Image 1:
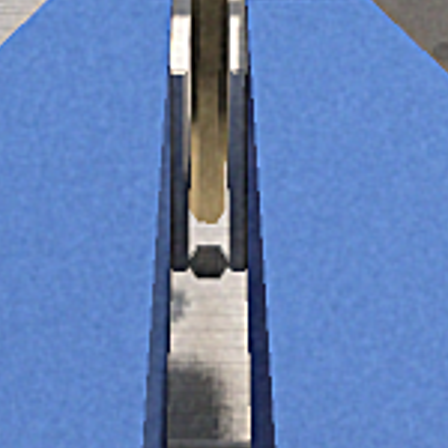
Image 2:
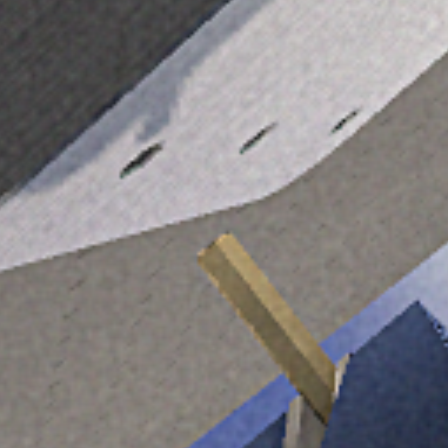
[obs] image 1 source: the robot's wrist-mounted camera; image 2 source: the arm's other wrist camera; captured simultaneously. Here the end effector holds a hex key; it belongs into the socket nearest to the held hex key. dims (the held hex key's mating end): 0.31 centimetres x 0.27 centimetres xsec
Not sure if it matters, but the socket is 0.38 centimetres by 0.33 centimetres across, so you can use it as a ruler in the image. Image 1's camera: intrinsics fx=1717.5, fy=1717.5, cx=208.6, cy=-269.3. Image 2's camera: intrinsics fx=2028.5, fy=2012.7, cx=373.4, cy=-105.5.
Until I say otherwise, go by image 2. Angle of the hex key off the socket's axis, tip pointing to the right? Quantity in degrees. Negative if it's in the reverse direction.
0
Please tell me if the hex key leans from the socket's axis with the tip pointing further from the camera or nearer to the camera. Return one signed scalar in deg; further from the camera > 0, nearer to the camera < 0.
-1
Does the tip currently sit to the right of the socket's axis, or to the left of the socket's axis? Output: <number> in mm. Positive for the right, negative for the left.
0
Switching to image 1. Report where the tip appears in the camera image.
[207, 211]
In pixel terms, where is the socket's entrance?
[208, 261]
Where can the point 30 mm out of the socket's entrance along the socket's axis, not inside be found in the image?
[208, 42]
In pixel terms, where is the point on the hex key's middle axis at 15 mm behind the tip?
[208, 101]
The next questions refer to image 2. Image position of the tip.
[212, 245]
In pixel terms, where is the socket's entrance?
[143, 159]
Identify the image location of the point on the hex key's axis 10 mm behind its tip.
[305, 364]
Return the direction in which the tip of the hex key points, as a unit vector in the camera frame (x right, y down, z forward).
[-0.63, -0.75, 0.21]
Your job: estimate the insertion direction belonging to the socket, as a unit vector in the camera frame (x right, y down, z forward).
[-0.63, -0.75, 0.22]
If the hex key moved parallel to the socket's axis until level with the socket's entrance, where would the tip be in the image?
[144, 158]
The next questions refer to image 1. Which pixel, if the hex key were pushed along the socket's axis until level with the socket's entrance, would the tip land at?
[207, 261]
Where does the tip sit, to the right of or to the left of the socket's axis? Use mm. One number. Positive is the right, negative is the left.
0
